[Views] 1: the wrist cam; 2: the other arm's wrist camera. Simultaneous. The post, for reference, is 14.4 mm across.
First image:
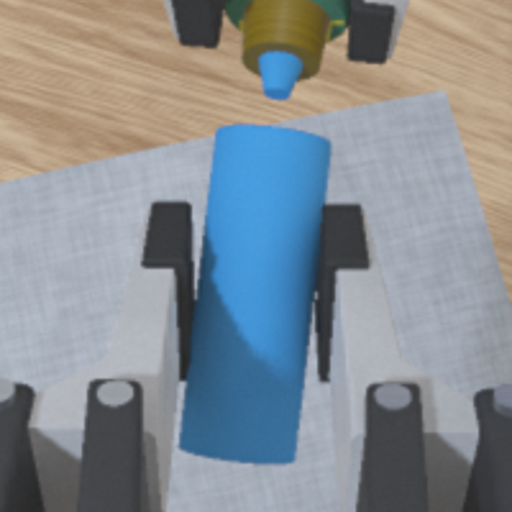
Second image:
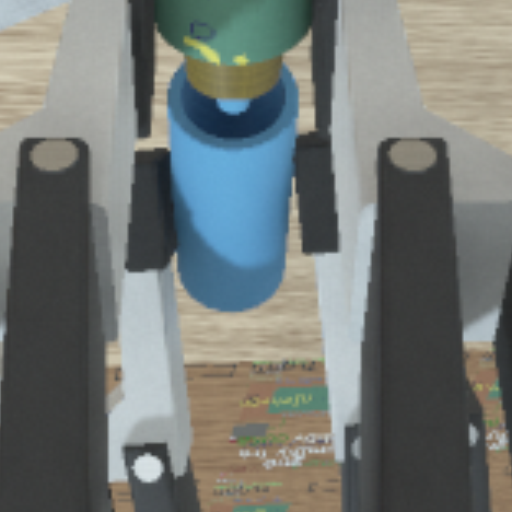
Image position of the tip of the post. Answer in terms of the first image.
(276, 94)

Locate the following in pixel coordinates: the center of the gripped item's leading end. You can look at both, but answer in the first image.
(274, 136)

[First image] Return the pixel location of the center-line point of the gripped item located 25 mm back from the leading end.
(256, 287)

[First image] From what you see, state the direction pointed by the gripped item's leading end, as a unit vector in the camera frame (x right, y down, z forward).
[0.12, -0.99, 0.02]

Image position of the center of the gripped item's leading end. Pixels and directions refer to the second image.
(233, 95)

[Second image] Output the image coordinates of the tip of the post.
(233, 103)

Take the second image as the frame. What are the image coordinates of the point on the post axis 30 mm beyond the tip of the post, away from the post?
(233, 252)

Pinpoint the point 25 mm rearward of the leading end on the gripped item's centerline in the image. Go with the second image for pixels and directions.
(232, 185)

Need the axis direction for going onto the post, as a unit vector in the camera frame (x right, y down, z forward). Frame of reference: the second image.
[0.00, -0.80, -0.60]

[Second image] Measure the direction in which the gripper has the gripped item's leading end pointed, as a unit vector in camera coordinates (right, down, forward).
[0.01, -0.62, -0.79]

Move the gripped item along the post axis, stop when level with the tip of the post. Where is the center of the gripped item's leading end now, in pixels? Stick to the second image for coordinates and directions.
(233, 72)

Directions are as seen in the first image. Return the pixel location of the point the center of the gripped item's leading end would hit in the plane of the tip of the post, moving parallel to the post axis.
(276, 113)

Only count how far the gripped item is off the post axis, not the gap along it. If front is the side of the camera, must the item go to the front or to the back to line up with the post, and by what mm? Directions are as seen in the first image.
To the front, 6.9 mm.

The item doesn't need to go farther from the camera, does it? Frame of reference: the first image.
No, it doesn't.

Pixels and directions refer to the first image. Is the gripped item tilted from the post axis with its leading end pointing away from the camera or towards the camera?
towards

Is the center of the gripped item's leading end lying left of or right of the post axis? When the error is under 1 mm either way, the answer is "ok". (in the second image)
ok

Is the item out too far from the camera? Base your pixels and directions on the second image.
Yes
